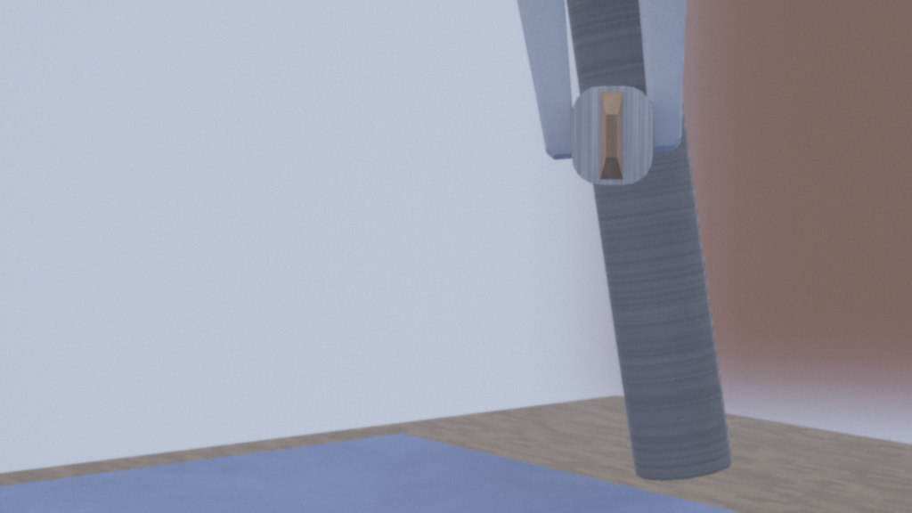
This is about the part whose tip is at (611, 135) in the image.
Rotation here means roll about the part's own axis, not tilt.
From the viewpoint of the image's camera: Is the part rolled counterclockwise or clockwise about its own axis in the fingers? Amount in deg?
4° clockwise

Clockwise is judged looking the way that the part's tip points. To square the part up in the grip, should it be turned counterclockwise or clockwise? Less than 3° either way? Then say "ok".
Clockwise

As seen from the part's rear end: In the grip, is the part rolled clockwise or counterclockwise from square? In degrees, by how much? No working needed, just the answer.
4° counterclockwise

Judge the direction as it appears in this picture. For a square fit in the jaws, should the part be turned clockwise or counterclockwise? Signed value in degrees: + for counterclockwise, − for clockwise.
4
